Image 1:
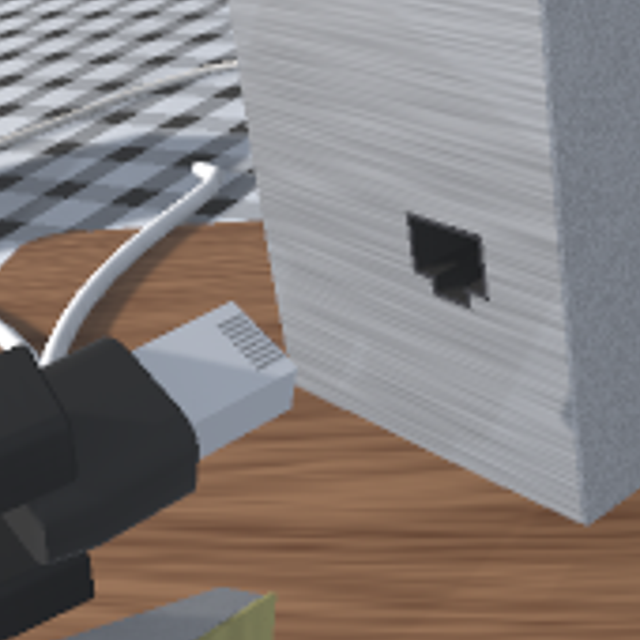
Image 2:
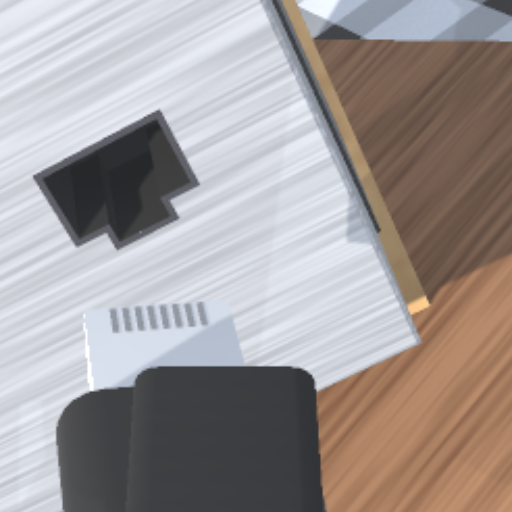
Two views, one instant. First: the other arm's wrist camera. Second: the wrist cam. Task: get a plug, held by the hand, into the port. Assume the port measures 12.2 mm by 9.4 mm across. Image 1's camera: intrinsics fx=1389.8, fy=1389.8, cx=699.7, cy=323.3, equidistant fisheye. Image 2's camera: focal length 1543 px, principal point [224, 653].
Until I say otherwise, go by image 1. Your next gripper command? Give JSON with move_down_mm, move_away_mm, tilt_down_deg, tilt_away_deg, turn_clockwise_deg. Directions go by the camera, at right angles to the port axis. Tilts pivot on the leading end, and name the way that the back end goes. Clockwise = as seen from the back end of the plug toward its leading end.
{"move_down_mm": -0.6, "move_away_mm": 0.9, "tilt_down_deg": 0, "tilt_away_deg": 1, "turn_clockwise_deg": -25}

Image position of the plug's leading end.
[263, 353]

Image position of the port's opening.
[446, 255]

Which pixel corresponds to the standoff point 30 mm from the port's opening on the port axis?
[249, 355]

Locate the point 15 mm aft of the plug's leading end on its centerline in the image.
[151, 412]

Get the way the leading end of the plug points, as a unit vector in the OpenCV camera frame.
[0.60, -0.39, 0.70]

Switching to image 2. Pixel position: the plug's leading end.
[156, 338]

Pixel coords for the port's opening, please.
[116, 180]

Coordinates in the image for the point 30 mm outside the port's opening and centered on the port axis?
[145, 352]

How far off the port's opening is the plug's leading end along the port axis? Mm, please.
28.9 mm

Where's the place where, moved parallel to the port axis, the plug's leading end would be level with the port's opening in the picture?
[127, 175]

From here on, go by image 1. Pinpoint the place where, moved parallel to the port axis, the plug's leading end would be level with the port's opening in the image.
[452, 257]
